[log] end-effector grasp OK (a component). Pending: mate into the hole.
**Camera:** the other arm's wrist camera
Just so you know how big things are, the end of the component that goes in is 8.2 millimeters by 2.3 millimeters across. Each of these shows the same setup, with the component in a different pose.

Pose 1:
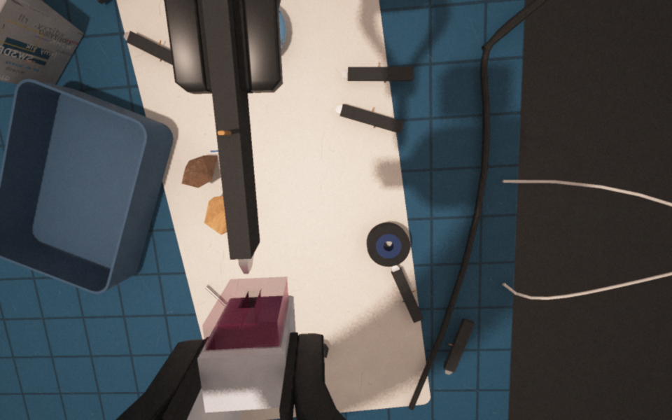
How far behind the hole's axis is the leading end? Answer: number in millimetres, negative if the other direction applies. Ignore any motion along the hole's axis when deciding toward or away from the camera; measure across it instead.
0
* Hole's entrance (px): (250, 297)

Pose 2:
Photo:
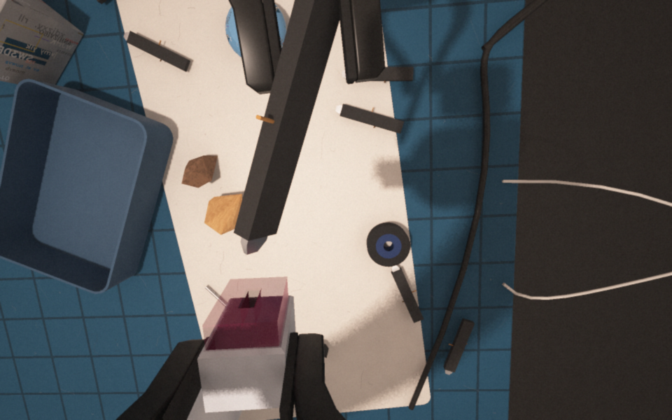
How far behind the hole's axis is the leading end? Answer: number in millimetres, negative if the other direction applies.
4
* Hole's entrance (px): (250, 297)
